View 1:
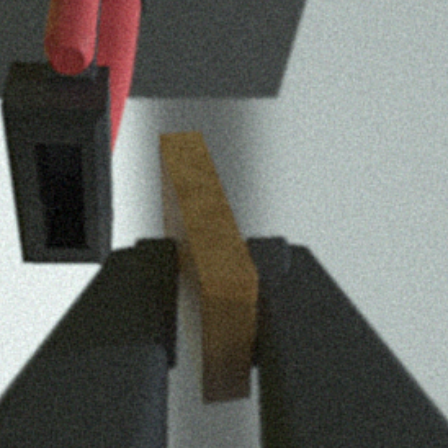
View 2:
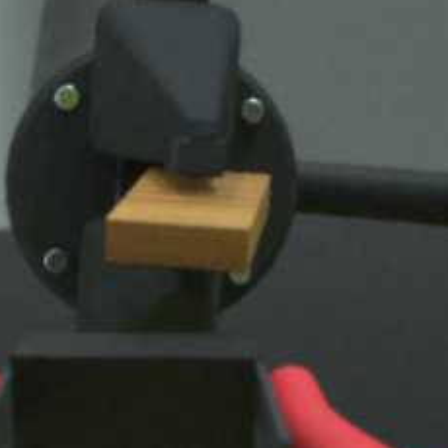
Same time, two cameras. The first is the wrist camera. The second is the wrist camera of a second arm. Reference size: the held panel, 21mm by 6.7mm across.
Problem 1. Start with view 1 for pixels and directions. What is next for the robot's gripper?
Tilt the held panel's rear end 6° left and 6° away from the camera, pivoting on its tip. Roll it 3° clockwise, as seen from its rear end. Shift the held panel 19.3 mm left and 6.0 mm away from the camera. Then push it straight in.

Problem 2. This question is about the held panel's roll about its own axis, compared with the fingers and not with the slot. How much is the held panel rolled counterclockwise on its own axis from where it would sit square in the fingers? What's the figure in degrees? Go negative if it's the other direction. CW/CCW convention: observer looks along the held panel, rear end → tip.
-1
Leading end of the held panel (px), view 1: (181, 191)
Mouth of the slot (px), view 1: (62, 199)
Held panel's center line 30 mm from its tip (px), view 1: (216, 304)
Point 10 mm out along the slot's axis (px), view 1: (57, 237)
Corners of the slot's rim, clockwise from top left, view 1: (33, 143), (81, 144), (87, 249), (45, 249)
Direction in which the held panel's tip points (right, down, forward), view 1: [-0.21, -0.62, 0.75]
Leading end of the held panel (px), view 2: (176, 245)
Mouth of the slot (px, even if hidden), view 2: (141, 382)
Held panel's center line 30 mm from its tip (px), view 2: (203, 199)
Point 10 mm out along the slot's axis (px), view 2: (146, 365)
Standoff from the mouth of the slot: 3.7 mm
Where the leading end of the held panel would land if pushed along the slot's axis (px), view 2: (175, 249)
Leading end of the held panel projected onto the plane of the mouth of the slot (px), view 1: (180, 178)

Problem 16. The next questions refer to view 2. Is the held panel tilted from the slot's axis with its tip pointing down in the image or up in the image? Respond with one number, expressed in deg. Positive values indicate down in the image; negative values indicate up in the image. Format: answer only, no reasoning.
7

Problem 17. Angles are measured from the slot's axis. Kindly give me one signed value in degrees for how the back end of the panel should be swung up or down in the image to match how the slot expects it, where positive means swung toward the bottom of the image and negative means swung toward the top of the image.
+7°
